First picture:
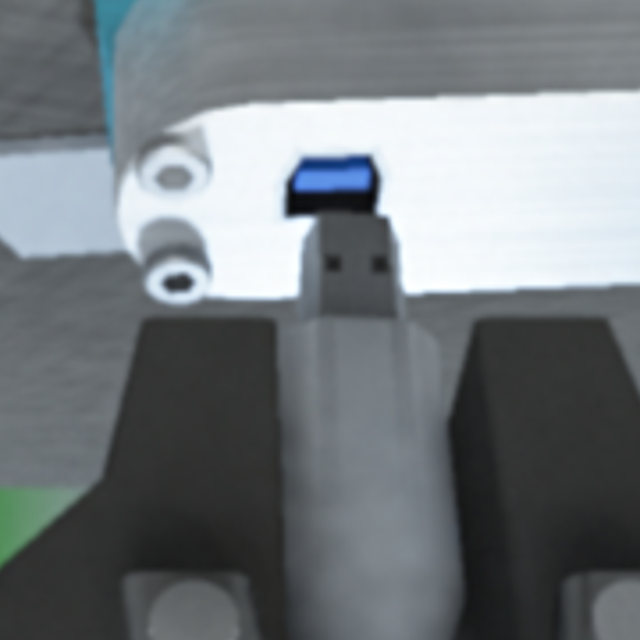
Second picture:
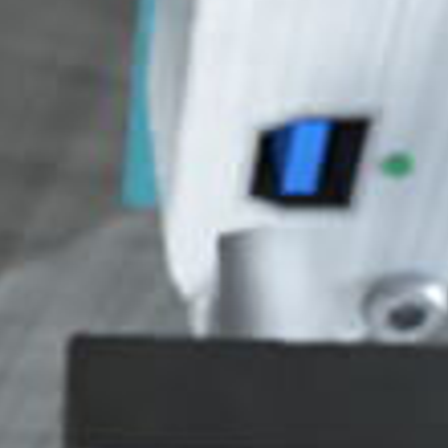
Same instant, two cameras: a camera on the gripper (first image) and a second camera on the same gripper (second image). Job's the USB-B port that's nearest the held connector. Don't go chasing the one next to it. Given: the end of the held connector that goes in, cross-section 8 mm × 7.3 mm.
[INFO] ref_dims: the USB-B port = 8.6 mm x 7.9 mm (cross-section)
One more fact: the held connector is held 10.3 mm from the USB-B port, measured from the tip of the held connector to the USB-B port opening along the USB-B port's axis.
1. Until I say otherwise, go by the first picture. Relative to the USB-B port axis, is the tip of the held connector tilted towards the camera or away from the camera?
Away

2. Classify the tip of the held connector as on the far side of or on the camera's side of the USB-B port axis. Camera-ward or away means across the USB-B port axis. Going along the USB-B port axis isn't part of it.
Camera's side

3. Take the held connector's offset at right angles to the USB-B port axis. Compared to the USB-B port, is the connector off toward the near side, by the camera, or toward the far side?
Toward the near side, 4.4 mm.

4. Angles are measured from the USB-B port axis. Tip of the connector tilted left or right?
Right

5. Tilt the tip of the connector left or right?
Left
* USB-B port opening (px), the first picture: (333, 186)
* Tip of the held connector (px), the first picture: (349, 245)
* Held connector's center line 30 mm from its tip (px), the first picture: (365, 569)
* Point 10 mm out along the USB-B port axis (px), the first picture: (344, 277)
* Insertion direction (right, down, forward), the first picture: [-0.04, -0.85, 0.52]
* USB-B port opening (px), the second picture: (306, 164)
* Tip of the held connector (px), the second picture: (264, 263)
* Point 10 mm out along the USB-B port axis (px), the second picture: (328, 260)
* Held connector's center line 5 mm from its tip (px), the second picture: (266, 320)
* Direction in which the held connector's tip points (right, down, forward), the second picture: [0.05, -0.84, 0.54]
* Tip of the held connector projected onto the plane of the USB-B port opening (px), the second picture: (245, 164)
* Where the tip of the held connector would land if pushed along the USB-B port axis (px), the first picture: (337, 150)
